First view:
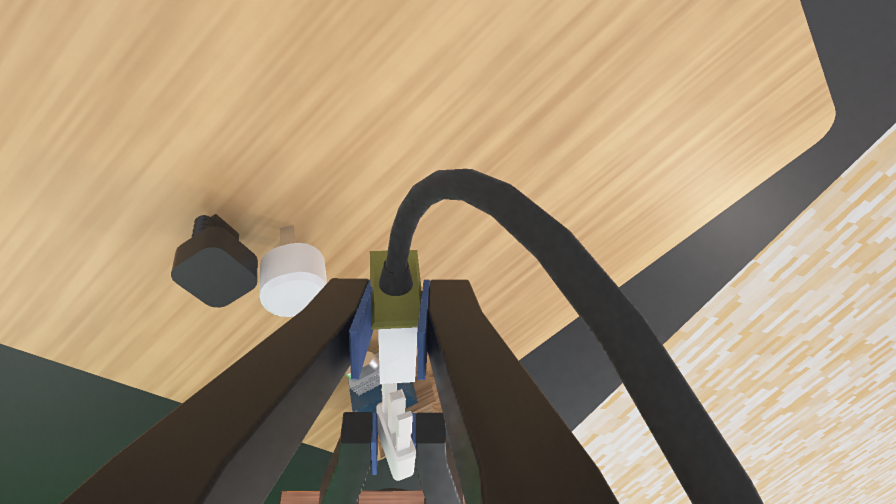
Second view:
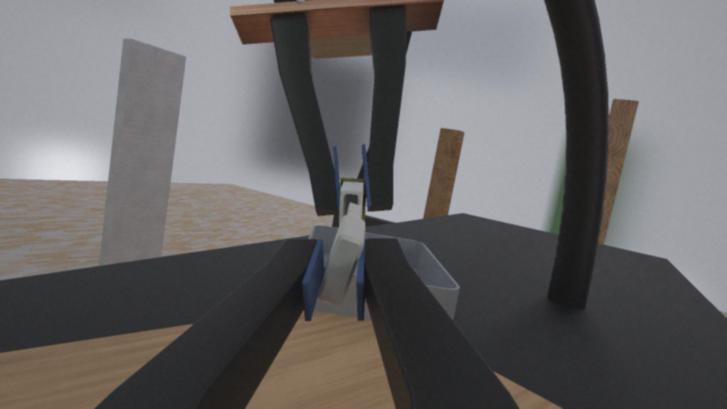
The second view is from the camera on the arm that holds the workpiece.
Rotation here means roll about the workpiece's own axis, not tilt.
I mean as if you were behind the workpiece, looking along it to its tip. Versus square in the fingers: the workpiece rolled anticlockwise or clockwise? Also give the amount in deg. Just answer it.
clockwise, 21°
